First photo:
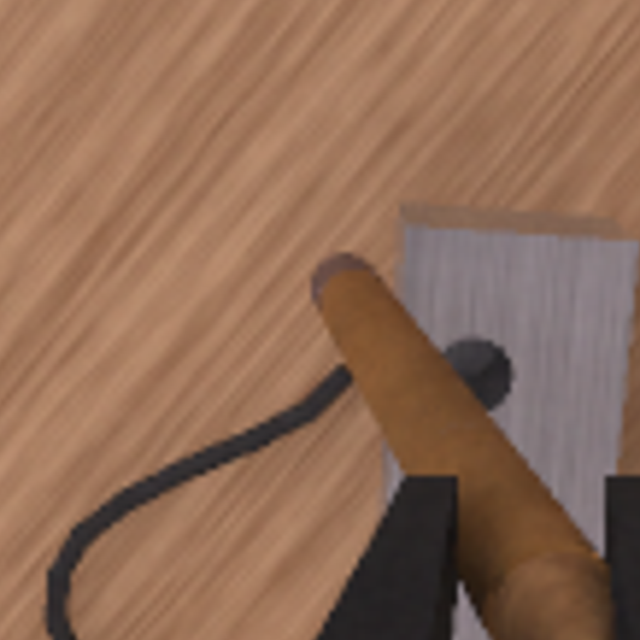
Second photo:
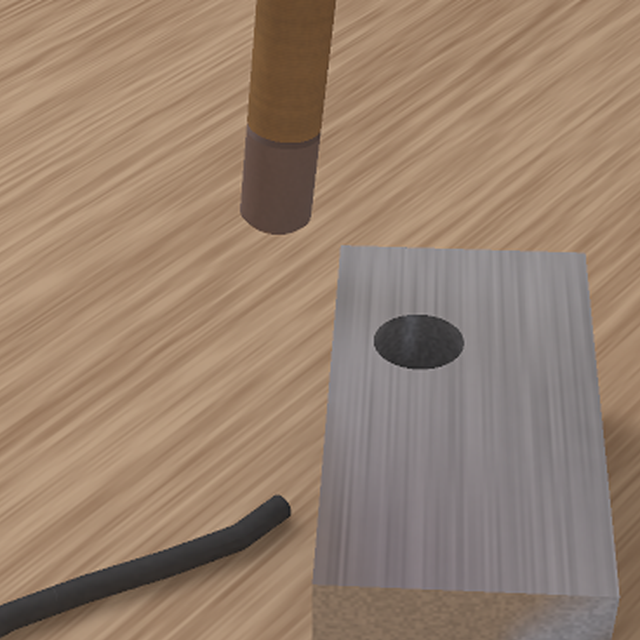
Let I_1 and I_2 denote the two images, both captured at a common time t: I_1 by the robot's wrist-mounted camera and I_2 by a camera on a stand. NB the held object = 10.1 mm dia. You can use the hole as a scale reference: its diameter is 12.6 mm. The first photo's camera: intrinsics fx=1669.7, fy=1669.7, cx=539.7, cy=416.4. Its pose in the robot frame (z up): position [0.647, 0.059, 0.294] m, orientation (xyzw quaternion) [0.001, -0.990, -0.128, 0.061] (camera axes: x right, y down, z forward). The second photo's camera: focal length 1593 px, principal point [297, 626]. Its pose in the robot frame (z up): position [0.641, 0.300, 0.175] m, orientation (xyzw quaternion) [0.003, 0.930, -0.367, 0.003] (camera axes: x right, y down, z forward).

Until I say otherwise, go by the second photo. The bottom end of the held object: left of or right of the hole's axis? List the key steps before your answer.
Leading end at [275, 218], hole at [418, 341]
Gap along the axis ≈ 9.5 mm
Pushed straight in, it lands at [276, 275]
Its miss has a component of 143.7 px left
Scale that way ≈ 7.02 px/mm
Offset = 143.7 / 7.02 = 20.5 mm
=> Left
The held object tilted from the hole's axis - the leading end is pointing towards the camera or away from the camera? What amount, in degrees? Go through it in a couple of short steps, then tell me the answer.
If it were straight, the held object would be seen about 57° from end-on
It's seen about 58° from end-on
Its tail end leans 58 - 57 = 1° away from the camera, so its leading end points towards the camera
=> Towards, 1 deg
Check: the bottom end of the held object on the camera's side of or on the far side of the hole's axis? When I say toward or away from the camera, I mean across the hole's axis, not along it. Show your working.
The second photo: leading end at [275, 218], hole at [418, 341]
The first photo: leading end at [344, 286], hole at [473, 376]
Let g be the gap along the axis, d the offset away from the second photo's camera, and s the offset to the right in the second photo
s ≈ -20.5 mm
In the second photo it looks 16.2 mm out along the axis: 0.8 g + 0.6 d + 0.03 s = 16.2
In the first photo it looks -18.9 mm out along the axis: 0.24 g - 0.9 d + 0.36 s = -18.9
Solving: g = 9.5 mm, d = 15.3 mm
=> Far side
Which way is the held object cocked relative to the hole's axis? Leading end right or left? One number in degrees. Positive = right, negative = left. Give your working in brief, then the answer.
Leading end at [275, 218]
30 mm back along its center line: [294, 15]
If it were straight, that would be at [270, 14]
The difference has a component of 24.0 px right
At about 7.81 px/mm, that's 24.0 / 7.81 = 3.1 mm
Its tail end leans asin(3.1 / 30) = 6° that way, so its leading end points left
=> -6
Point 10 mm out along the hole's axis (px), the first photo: [478, 391]
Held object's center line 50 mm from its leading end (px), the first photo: [391, 358]
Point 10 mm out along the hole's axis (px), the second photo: [422, 281]
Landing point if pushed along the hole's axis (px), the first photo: [343, 275]
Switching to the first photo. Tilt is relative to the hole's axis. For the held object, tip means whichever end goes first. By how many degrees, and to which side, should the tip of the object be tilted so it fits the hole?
6° to the right
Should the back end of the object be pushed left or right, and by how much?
Left, 6°
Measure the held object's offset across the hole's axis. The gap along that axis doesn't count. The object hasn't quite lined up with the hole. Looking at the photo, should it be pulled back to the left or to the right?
It should be pulled back to the right.
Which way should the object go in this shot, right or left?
It should go right.
